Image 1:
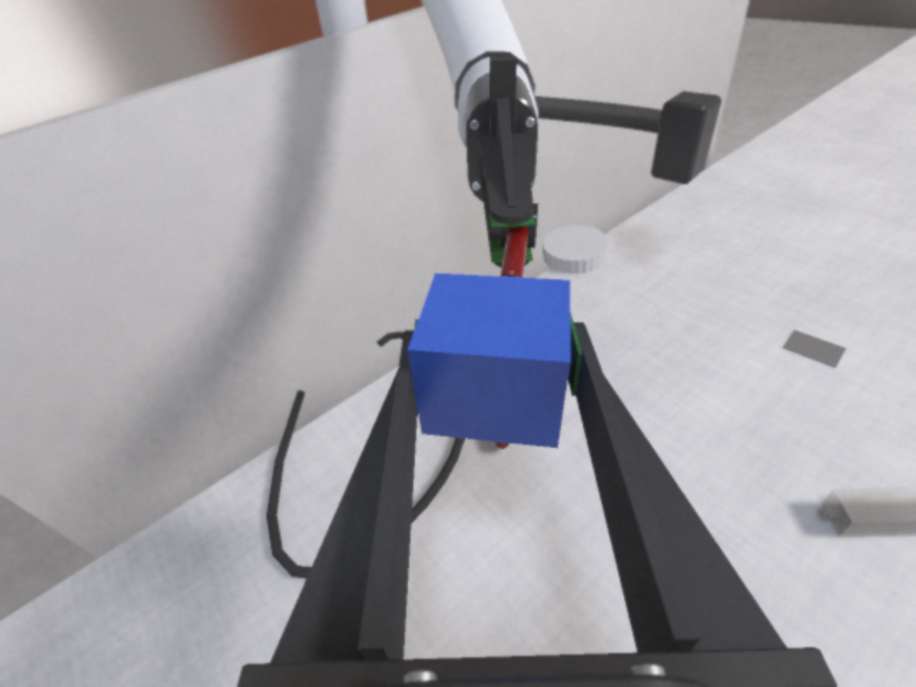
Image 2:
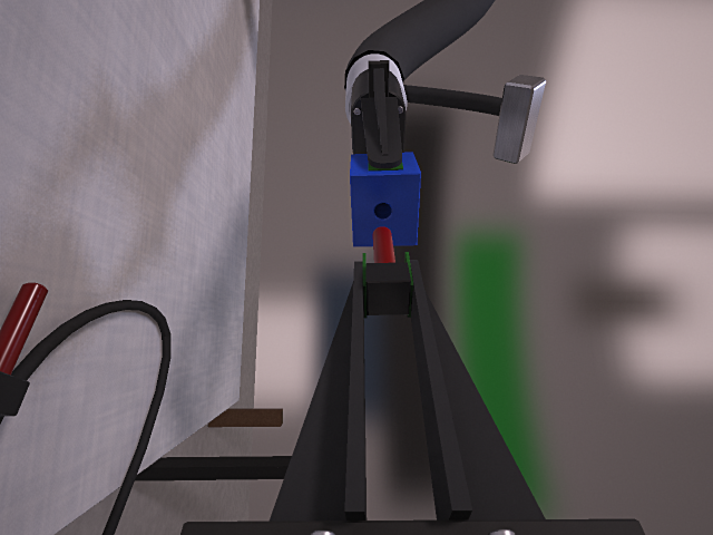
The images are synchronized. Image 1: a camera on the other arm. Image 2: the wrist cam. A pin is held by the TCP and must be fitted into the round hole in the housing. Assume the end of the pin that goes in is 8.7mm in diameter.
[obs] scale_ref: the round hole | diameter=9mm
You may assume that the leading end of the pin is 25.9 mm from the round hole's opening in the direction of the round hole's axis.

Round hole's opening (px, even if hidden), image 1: (502, 322)
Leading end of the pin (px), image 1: (510, 282)
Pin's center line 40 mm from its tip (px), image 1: (518, 228)
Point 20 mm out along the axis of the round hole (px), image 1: (507, 287)
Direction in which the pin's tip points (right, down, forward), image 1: [-0.16, 0.67, -0.73]
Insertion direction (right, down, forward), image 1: [-0.16, 0.67, -0.73]
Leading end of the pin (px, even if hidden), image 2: (382, 233)
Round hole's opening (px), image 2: (383, 211)
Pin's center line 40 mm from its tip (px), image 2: (386, 284)
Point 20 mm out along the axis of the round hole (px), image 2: (385, 229)
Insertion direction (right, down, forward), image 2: [0.01, -0.54, 0.84]
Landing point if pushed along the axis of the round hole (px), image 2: (379, 210)
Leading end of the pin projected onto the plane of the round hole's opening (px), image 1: (504, 326)
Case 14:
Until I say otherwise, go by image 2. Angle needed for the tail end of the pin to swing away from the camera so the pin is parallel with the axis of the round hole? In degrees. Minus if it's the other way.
0
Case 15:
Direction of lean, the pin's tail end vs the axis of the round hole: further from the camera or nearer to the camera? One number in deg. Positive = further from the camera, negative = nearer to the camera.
0
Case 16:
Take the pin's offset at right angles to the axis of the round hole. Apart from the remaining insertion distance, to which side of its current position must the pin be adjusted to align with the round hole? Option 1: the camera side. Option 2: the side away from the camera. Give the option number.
2
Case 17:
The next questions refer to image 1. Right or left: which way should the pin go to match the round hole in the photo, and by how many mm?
Left, 0.8 mm
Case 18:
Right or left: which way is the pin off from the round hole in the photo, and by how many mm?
Right, 0.8 mm
